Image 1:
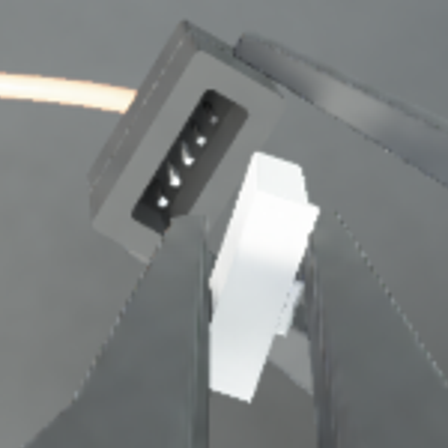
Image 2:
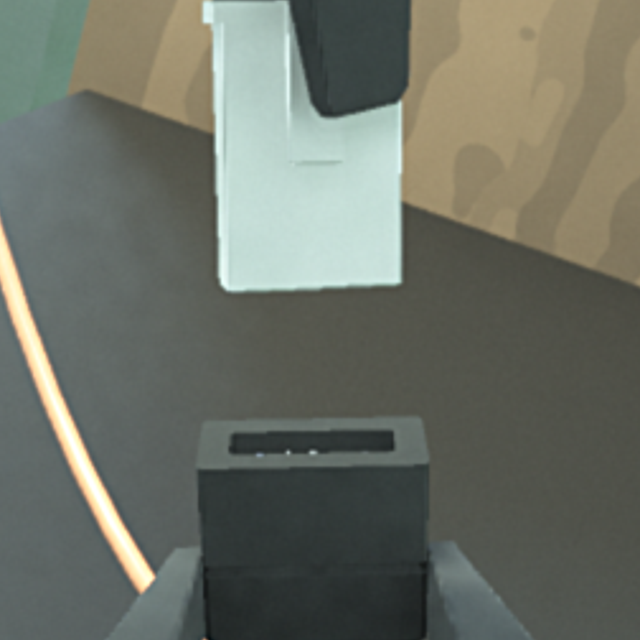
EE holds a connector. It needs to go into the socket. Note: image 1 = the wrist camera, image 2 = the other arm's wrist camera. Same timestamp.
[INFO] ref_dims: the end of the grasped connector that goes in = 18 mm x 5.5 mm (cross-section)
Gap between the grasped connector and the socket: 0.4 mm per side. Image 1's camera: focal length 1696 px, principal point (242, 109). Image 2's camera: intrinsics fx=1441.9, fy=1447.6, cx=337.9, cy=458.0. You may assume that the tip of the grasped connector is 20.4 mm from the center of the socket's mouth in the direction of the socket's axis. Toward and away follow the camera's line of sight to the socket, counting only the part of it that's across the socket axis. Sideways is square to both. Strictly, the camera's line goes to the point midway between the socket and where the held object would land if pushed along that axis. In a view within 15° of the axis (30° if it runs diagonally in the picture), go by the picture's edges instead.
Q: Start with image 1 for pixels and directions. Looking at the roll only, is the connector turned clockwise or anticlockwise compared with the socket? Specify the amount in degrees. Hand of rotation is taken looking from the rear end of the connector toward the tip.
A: 12.4 deg anticlockwise
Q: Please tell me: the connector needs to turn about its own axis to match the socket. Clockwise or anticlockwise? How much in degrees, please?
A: 12.4 deg clockwise
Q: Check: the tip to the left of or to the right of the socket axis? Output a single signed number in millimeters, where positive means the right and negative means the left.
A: +3.6
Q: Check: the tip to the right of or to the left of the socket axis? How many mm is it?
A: 3.6 mm right
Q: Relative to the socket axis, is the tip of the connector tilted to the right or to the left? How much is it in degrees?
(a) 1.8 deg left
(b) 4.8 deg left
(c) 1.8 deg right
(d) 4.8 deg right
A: d
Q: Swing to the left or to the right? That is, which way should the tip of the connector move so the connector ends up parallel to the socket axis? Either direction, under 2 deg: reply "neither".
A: left
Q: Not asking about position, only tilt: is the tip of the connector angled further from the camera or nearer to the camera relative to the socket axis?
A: further
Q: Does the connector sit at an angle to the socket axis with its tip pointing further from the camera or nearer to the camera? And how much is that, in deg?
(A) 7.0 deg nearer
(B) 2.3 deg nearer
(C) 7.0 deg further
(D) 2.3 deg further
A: C
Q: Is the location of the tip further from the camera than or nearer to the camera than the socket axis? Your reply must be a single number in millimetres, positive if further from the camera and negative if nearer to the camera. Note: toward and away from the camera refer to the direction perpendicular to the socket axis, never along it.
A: +4.6
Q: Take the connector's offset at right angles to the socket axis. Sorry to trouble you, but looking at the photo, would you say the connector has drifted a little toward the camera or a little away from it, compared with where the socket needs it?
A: away
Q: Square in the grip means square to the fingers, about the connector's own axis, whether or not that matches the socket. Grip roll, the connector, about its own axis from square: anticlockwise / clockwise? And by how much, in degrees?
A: 21.0 deg clockwise
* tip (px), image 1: (252, 235)
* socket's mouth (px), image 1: (189, 164)
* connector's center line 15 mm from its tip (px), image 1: (252, 265)
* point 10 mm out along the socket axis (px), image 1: (197, 185)
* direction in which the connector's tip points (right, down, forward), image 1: [0.00, -0.14, 0.99]
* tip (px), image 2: (310, 285)
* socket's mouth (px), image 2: (312, 441)
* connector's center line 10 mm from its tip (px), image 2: (308, 186)
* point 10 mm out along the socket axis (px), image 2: (310, 358)
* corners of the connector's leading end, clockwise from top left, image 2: (219, 284), (386, 276), (401, 285), (228, 293)
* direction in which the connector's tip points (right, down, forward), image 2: [0.01, 0.96, 0.29]
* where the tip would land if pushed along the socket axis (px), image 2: (313, 464)
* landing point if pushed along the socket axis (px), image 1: (231, 186)
